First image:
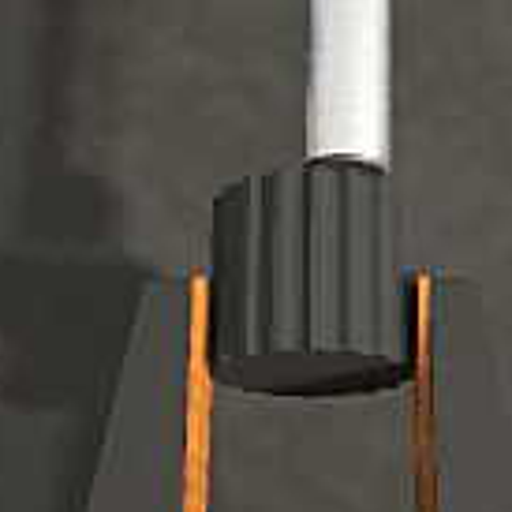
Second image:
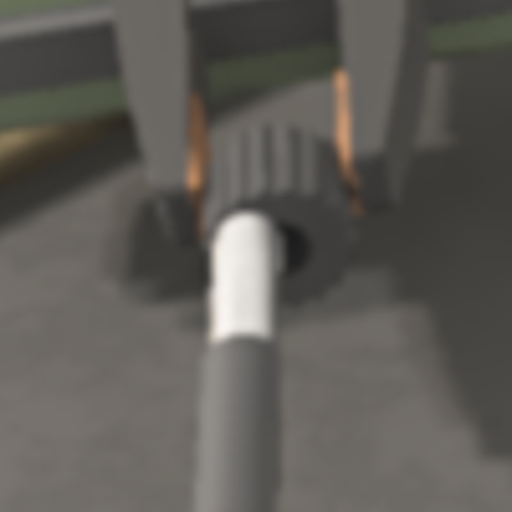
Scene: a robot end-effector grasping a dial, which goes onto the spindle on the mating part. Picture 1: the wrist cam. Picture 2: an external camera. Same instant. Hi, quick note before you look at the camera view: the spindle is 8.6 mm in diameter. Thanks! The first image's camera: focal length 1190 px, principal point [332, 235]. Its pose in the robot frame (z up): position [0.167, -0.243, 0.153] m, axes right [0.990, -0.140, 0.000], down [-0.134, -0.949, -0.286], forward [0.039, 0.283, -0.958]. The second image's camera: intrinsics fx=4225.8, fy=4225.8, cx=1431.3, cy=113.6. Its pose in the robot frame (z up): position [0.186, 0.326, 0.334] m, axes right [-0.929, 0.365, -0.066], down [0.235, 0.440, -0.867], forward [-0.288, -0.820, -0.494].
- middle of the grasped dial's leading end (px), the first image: [313, 206]
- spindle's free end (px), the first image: [347, 173]
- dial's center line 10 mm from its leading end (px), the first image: [312, 300]
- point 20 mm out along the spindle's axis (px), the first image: [345, 372]
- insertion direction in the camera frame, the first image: [0.02, -0.96, 0.29]
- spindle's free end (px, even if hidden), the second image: [248, 240]
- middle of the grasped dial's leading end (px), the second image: [280, 250]
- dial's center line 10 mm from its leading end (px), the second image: [279, 211]
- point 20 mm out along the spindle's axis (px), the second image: [252, 170]
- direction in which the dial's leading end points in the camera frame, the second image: [0.24, 0.52, -0.82]
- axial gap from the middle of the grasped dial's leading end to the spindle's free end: 2 mm
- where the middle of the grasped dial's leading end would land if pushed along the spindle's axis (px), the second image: [279, 258]
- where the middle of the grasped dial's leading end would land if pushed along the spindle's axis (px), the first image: [313, 184]
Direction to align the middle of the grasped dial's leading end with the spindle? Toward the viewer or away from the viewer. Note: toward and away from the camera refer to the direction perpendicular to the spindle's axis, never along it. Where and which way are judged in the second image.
toward
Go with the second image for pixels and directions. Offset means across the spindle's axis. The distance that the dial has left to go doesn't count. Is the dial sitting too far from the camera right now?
Yes
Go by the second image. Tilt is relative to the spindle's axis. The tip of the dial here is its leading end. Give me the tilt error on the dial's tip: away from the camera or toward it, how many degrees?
Away from the camera, 3.3°
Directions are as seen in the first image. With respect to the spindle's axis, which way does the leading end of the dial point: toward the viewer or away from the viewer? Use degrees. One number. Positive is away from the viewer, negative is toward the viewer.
+3.6
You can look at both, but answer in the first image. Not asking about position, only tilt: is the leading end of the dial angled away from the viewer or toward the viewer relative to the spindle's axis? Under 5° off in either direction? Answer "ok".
ok
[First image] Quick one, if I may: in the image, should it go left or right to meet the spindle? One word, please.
right
